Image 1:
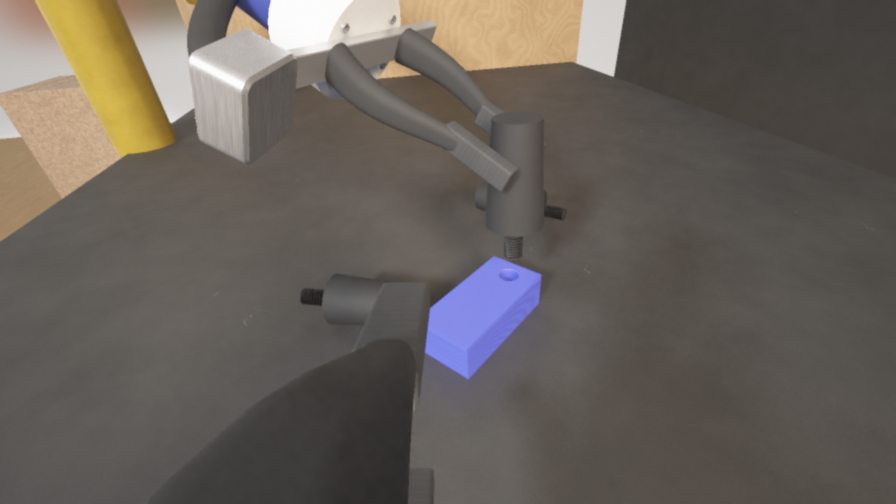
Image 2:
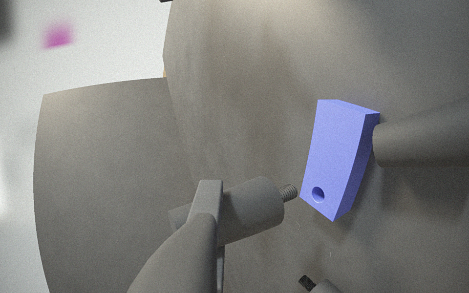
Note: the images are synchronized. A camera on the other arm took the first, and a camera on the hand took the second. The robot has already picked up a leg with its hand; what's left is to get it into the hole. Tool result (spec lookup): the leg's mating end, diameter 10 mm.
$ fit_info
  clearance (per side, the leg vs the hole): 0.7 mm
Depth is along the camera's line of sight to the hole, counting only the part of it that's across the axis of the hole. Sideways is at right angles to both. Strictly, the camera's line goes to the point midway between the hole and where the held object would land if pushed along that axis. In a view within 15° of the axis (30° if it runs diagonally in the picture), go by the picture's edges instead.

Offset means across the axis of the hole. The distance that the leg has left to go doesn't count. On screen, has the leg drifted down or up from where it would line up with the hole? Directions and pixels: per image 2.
Up

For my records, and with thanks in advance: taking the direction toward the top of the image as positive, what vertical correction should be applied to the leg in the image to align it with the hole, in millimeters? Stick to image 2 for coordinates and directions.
-9.1 mm

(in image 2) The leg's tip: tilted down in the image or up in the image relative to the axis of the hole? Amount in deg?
2° up

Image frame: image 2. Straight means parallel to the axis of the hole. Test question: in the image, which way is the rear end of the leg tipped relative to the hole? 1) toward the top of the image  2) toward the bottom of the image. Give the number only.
2
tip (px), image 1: x=513, y=255
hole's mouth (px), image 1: x=508, y=274
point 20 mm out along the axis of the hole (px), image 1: x=509, y=246
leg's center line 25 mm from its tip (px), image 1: x=514, y=214
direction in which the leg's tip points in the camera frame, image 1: [0.05, 0.84, 0.53]
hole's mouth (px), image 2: x=317, y=194
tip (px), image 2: x=292, y=190
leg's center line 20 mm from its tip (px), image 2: x=267, y=201
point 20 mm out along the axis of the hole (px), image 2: x=297, y=204
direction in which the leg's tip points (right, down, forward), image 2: [0.87, -0.19, 0.46]
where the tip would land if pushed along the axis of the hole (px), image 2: x=313, y=182
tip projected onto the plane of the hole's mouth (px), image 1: x=511, y=284
